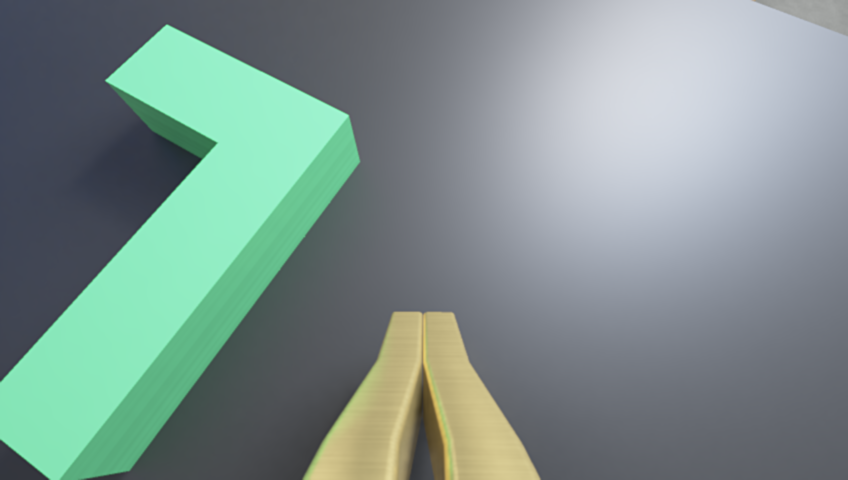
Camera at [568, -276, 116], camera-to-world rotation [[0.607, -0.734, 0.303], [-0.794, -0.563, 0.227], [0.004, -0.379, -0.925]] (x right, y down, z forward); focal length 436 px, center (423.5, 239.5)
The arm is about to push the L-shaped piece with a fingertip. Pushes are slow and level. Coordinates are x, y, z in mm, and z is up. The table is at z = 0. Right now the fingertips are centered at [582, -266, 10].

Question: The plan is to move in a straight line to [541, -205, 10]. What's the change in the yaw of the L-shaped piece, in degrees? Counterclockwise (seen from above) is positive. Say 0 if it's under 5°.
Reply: -28

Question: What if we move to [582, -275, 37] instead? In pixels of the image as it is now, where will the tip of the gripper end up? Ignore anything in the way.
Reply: [466, 350]

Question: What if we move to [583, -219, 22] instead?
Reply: [270, 210]
